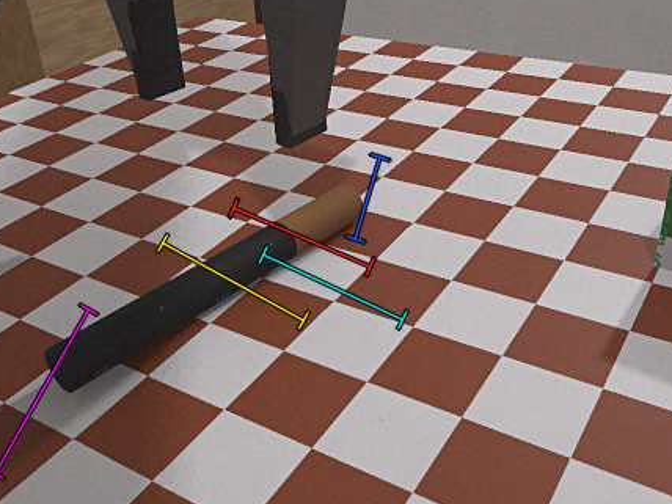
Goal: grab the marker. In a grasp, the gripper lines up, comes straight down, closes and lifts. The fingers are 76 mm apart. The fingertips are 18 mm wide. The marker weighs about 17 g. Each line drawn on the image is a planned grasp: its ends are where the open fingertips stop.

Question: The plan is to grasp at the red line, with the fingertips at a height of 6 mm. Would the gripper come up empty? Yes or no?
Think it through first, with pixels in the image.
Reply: Open fingertips: [233, 208] and [370, 266]
Way in: clear.
The fingers overlap it by 10 mm from their tips.
Width at the pads: 15 mm
Once gripped, the pads press on it head-on.
Weight: about 17 g
Center of mass: [226, 273], 35 mm horizontally from the middle of where it's gripped
The pads can hold that.
Answer: No
